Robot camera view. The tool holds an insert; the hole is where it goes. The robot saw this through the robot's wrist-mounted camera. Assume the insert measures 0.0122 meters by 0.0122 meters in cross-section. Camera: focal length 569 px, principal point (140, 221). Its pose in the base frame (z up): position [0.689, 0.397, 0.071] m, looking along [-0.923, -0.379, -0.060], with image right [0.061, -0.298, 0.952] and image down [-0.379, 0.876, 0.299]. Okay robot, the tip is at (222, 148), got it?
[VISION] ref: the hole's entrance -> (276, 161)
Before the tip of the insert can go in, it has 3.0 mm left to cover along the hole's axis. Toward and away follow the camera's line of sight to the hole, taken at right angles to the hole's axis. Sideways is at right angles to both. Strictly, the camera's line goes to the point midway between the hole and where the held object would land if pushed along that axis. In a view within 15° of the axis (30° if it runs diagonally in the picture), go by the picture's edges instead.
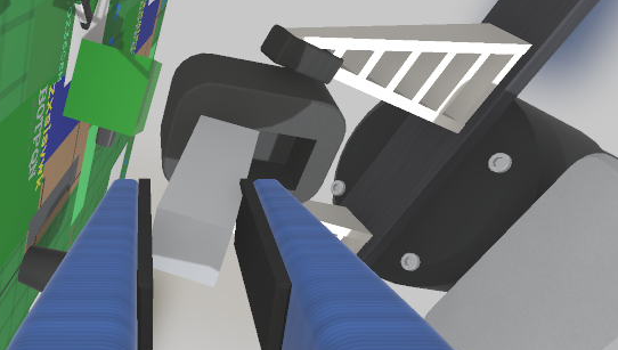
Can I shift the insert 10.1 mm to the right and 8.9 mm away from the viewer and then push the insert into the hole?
No. Swing the insert's back end 14° to the right and 8° away from the viewer, pivoting on its tip. Then make that move, and push it straight in.
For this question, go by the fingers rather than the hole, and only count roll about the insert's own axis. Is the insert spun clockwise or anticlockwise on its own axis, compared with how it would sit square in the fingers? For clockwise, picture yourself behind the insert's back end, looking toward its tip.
Clockwise
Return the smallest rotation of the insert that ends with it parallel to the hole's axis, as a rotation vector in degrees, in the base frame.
[14, -8, -1]
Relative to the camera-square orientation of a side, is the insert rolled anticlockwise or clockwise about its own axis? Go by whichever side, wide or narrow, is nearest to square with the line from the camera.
Anticlockwise
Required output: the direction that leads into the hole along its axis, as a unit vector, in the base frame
[-0.50, -0.84, -0.23]
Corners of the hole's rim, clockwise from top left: (257, 129), (317, 140), (295, 190), (238, 181)
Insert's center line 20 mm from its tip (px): (204, 198)
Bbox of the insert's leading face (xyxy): [188, 114, 259, 181]
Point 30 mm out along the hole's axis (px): (308, 251)
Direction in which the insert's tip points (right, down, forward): [0.28, -0.55, 0.79]
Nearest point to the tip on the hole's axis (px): (279, 168)
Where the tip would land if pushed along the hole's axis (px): (220, 141)
